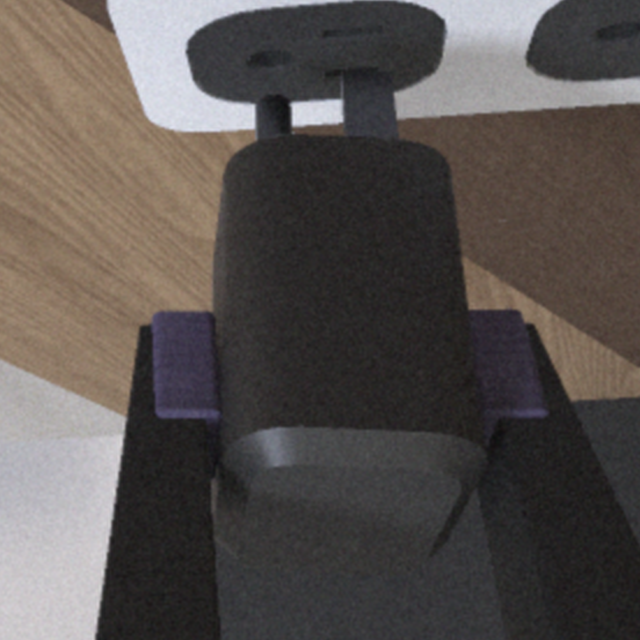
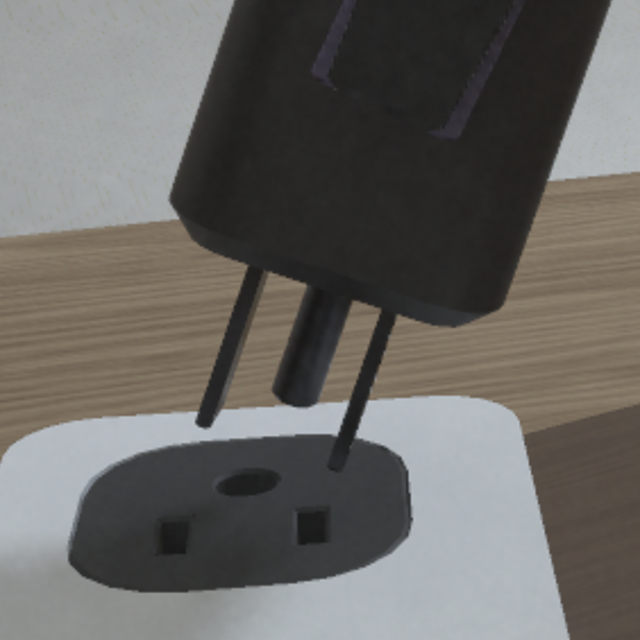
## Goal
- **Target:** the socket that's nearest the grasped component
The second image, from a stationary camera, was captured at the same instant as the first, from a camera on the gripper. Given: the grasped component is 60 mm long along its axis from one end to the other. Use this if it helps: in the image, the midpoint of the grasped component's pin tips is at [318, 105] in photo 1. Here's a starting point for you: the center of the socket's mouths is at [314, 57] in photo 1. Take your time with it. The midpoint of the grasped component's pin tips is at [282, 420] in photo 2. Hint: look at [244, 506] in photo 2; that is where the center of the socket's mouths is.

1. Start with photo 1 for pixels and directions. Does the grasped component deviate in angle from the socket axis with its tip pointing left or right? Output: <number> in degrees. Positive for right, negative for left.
0
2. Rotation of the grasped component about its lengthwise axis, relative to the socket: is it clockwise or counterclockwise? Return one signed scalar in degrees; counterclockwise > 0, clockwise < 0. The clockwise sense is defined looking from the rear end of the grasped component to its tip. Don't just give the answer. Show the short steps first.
Across its tip, its midline runs from [255, 103] to [381, 107]
Matched to the socket, that would run from [255, 110] to [382, 100]
So it's rolled about 9° clockwise
Answer: -9
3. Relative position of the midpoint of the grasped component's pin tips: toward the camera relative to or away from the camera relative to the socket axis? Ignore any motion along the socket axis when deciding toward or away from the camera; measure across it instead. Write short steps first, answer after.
Photo 1: tip at [318, 105], socket at [314, 57]
Photo 2: tip at [282, 420], socket at [244, 506]
Let g be the gap along the axis, d the offset away from photo 1's camera, and s the offset to the right in photo 1
s ≈ 0.2 mm
In photo 1 it looks 6.3 mm out along the axis: 0.91 g + 0.41 d = 6.3
In photo 2 it looks 3.9 mm across the axis (right is positive): -1.0 d - 0.04 s = 3.9
Solving: g = 8.7 mm, d = -3.9 mm
Answer: toward
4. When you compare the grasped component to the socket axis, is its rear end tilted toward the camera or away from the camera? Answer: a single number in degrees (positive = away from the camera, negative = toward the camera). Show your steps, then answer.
If it were straight, the grasped component would be seen about 68° from end-on
It's seen about 48° from end-on
Its rear end leans 68 - 48 = 20° toward the camera, so its tip points away from the camera
Answer: -20
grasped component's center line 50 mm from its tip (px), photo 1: [337, 442]
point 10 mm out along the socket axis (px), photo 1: [317, 126]
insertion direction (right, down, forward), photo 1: [0.00, -0.97, 0.25]
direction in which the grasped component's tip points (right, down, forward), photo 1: [0.06, -0.83, 0.55]
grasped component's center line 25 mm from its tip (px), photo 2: [365, 180]
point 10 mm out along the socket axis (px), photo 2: [240, 409]
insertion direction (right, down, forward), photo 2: [0.00, 0.98, 0.18]
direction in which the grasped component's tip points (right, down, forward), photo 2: [-0.34, 0.93, 0.12]
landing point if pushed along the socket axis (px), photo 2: [286, 504]
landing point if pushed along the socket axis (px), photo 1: [315, 44]
